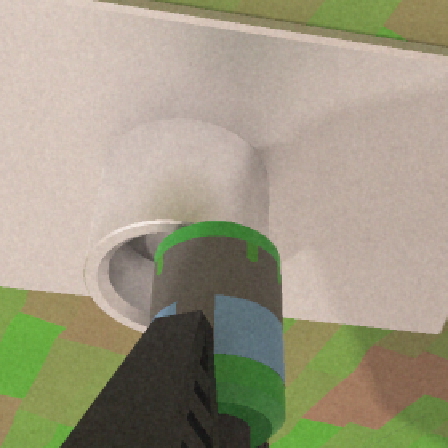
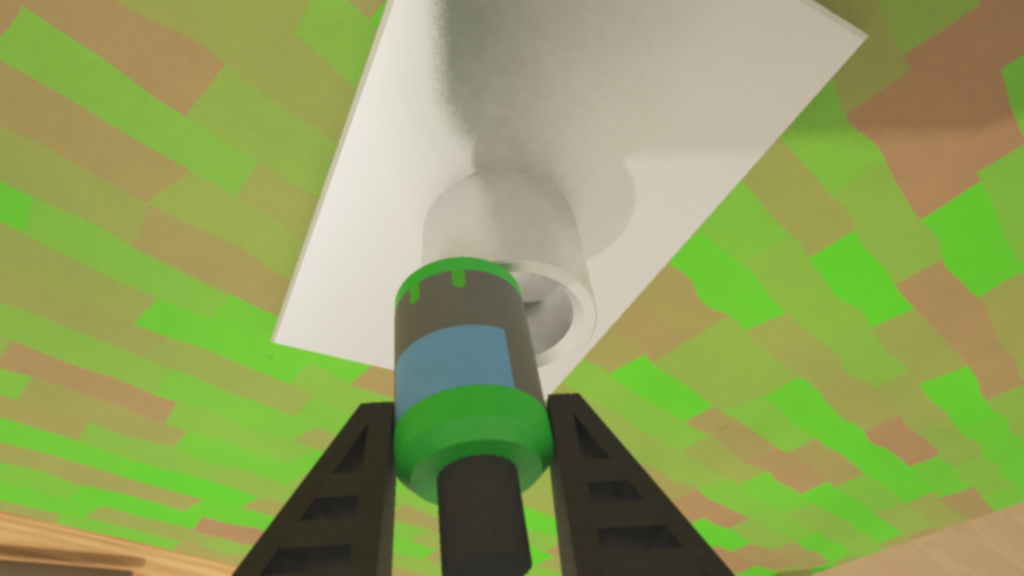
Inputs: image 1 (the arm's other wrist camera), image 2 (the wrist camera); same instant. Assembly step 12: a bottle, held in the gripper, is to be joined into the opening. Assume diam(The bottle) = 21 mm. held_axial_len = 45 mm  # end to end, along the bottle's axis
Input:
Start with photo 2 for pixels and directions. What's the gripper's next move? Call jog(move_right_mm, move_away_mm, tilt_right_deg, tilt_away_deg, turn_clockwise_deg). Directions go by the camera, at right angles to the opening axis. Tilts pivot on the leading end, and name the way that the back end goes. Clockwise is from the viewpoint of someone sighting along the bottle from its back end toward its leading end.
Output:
jog(8.6, 11.7, -4, 1, 0)
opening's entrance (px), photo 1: [175, 286]
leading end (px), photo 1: [218, 253]
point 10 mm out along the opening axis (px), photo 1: [171, 330]
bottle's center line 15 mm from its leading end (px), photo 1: [216, 327]
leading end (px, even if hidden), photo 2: [458, 296]
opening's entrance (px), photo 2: [508, 327]
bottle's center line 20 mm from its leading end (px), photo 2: [468, 393]
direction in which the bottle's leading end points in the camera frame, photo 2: [-0.14, -0.69, 0.71]
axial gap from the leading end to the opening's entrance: 2.7 mm
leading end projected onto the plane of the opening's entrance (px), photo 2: [457, 285]
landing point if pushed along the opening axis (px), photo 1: [218, 242]
